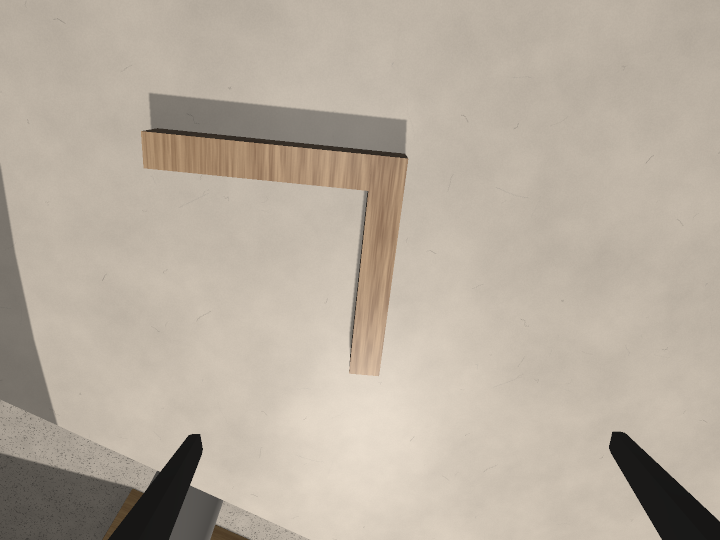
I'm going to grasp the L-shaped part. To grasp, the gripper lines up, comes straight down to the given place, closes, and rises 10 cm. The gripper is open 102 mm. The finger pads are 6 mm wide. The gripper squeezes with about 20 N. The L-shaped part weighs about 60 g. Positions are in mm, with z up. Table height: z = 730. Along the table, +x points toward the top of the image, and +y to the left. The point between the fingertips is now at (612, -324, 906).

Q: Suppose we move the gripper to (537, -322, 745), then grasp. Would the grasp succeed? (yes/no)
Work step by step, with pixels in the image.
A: Open fingertips: (297, 355) and (458, 353)
Their height above the table: 15 mm
Way in: clear.
The fingers overlap it by 6 mm from their tips.
Width at the pads: 18 mm
Once gripped, the pads press on it head-on.
Weight: about 60 g
Center of mass: (324, 219), 90 mm horizontally from the middle of where it's gripped
The pads can hold that.
Answer: yes
